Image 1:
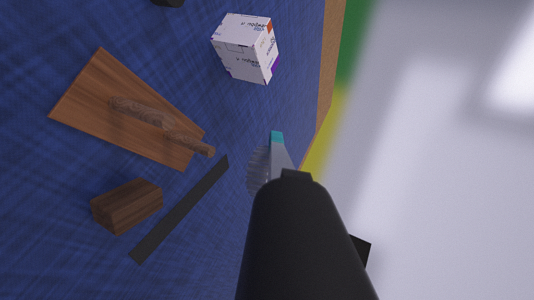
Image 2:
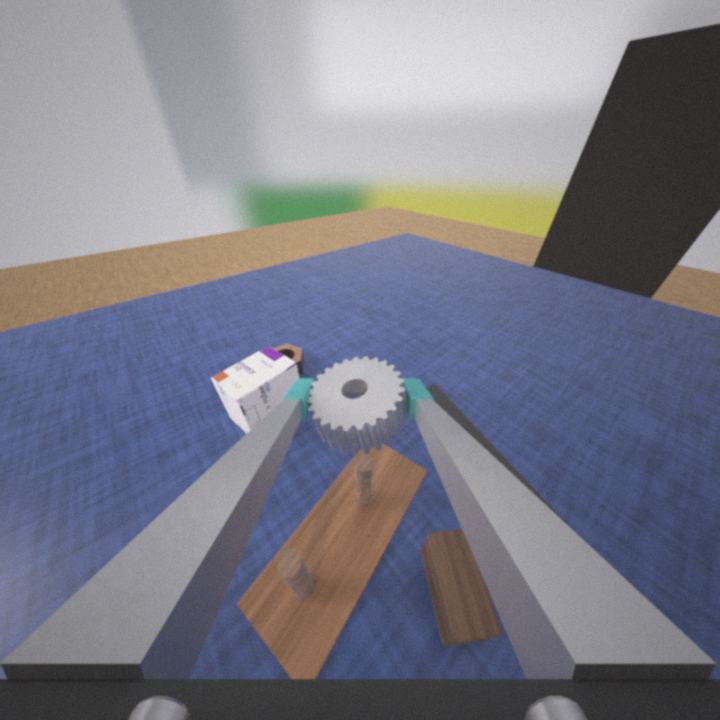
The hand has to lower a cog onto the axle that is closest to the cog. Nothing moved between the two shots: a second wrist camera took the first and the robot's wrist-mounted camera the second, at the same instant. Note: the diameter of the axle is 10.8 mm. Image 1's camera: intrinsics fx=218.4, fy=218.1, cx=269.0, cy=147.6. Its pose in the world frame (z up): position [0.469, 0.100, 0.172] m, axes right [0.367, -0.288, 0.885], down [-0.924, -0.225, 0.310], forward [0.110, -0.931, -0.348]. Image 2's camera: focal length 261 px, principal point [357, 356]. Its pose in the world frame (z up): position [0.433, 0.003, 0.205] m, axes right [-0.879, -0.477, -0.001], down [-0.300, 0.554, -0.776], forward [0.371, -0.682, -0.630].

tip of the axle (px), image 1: [211, 152]
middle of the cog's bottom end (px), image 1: [258, 170]
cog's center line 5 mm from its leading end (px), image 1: [264, 171]
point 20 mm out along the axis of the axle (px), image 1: [229, 159]
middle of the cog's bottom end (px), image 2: [361, 413]
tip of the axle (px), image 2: [364, 462]
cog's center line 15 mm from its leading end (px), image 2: [355, 391]
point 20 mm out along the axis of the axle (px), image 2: [364, 443]
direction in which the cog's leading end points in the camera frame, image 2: [0.19, 0.77, 0.62]
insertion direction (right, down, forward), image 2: [0.00, 0.78, 0.63]
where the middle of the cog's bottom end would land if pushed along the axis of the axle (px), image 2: [360, 467]
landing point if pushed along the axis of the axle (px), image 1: [209, 151]
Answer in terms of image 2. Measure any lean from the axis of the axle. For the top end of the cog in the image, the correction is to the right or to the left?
right
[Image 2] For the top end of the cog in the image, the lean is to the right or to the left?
left
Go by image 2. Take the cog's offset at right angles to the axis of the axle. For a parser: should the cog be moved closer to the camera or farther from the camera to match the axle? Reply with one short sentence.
It should be moved farther from the camera.
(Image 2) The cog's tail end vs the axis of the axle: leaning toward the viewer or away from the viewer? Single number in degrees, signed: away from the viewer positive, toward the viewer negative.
0
